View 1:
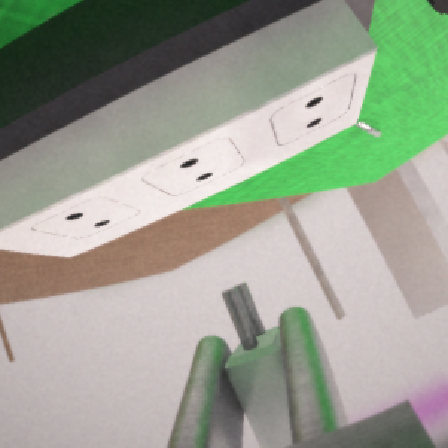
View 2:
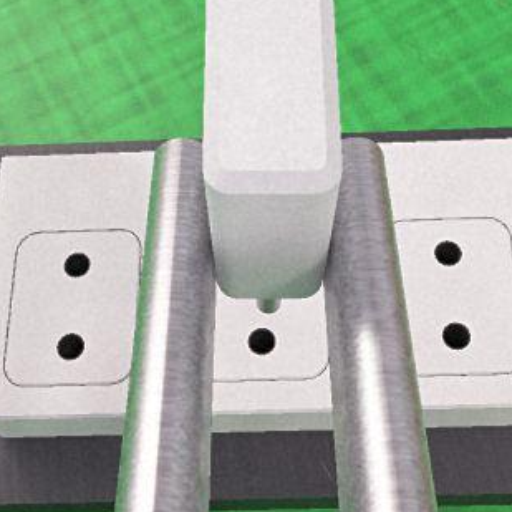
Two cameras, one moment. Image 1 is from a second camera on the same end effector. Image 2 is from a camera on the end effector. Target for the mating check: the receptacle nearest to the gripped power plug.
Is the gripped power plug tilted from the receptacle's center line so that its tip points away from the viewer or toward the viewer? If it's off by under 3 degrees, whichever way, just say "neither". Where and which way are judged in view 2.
neither

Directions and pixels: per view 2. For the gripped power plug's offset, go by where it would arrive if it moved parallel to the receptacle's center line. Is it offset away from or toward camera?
Toward

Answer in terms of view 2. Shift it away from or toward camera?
Away

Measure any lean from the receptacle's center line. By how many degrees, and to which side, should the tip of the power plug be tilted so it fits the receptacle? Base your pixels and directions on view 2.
4° to the right

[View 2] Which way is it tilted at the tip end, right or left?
left

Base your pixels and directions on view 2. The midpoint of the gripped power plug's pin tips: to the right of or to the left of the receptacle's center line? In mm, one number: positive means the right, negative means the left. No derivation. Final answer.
2.8

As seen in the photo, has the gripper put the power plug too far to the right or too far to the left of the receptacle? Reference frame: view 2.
It has put it too far to the right.
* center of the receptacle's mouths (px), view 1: (197, 170)
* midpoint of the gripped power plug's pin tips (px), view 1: (234, 286)
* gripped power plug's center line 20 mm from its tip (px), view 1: (259, 348)
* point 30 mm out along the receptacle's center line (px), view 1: (235, 256)
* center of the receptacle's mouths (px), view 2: (261, 299)
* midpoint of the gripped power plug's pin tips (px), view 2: (267, 252)
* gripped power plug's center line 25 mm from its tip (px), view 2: (269, 187)
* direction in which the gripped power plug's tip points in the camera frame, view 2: [-0.01, 0.42, 0.91]
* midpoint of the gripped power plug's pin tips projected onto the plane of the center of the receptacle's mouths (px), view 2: (277, 316)
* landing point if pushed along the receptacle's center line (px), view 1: (184, 172)

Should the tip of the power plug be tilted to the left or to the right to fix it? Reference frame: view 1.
The tip should be tilted to the left.

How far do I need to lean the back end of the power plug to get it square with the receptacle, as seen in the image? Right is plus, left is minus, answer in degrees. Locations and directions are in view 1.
3°
